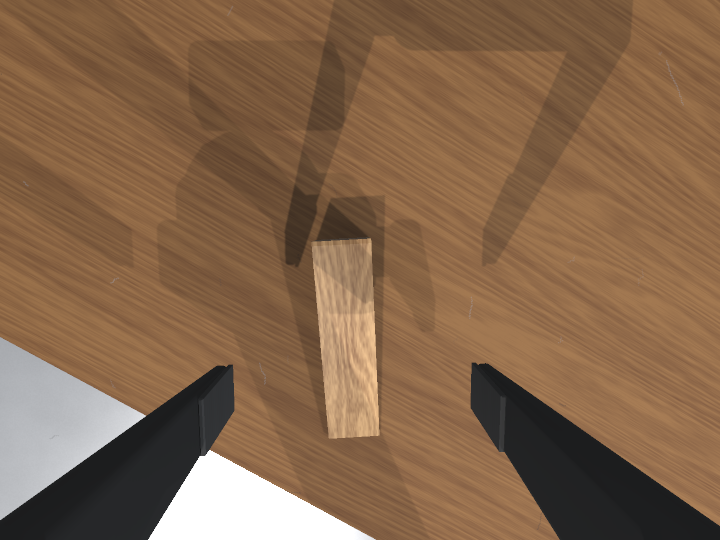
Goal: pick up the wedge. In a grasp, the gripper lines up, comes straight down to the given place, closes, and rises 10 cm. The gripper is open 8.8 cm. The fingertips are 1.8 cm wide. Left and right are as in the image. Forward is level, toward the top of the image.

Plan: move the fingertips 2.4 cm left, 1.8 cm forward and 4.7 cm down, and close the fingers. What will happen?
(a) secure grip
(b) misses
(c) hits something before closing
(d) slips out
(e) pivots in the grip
a

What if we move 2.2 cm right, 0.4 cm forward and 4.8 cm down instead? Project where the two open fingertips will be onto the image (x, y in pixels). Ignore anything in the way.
[306, 340] and [487, 338]

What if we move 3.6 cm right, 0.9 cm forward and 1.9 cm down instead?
[333, 346] and [543, 345]

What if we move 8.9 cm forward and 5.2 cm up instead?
[154, 92] and [547, 94]

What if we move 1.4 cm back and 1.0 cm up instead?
[227, 437] and [477, 434]
